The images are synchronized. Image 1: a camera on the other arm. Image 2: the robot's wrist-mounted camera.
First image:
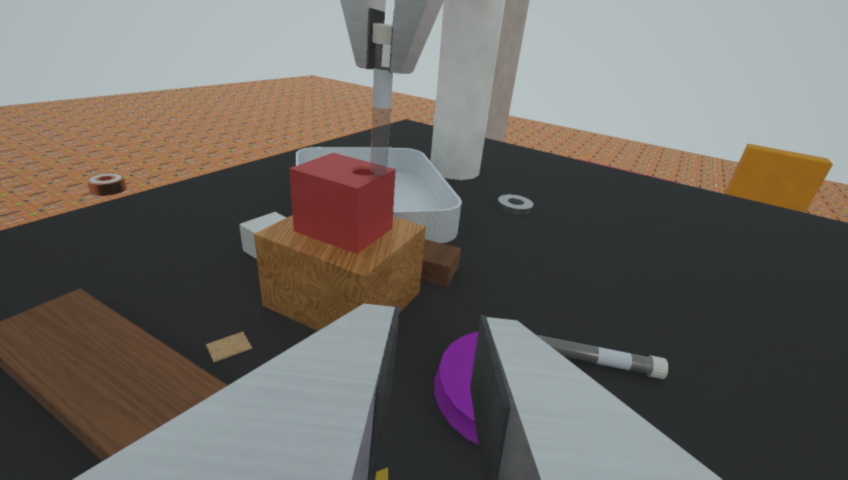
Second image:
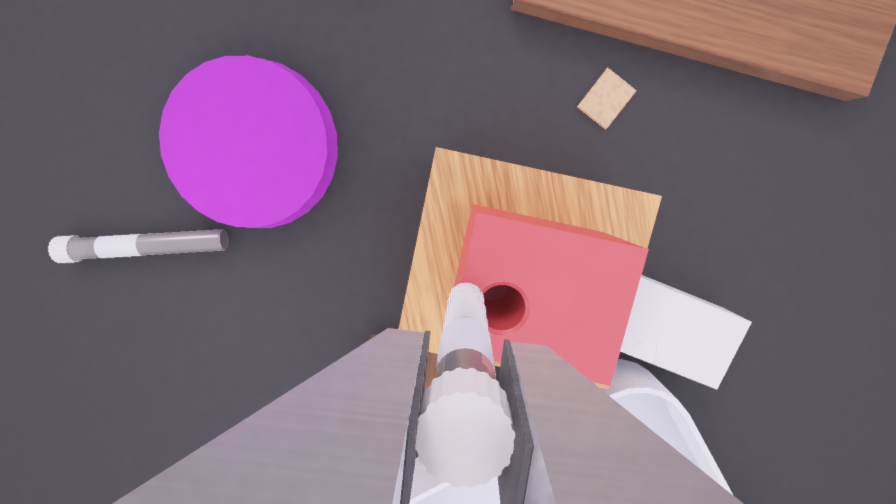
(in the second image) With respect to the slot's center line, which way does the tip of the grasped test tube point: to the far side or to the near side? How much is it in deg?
Far side, 2°

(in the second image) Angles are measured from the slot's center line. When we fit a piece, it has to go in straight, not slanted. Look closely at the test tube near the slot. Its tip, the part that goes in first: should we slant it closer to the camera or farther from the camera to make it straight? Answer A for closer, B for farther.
A

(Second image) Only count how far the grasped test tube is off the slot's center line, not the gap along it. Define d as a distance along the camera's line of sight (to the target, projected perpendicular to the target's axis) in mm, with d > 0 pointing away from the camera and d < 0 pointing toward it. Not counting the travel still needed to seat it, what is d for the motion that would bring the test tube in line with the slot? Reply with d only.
6

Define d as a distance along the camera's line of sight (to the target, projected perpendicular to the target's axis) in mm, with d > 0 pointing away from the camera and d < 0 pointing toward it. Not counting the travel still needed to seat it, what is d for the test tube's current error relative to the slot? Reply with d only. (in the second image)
-6

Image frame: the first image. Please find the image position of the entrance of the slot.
(364, 170)

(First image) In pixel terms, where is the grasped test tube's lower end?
(378, 172)

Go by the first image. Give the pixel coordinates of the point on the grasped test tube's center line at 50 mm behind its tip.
(382, 93)

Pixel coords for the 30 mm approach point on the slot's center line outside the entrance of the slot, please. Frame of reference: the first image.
(365, 125)

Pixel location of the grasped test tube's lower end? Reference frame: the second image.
(466, 299)

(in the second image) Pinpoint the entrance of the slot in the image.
(502, 308)

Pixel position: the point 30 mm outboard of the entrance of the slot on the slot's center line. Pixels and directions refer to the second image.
(513, 340)

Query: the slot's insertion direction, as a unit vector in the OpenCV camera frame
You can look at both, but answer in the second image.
[0.02, -0.15, 0.99]

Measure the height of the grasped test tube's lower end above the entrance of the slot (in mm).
2 mm

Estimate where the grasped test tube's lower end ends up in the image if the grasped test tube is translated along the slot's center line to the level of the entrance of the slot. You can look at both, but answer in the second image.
(465, 298)

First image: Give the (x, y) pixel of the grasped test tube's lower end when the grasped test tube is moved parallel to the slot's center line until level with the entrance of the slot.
(378, 175)
